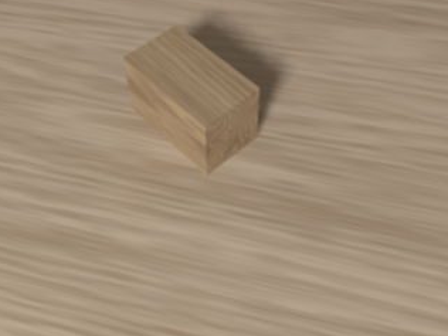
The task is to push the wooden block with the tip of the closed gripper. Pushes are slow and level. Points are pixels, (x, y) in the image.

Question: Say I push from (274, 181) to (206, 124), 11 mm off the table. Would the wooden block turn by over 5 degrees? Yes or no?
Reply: No
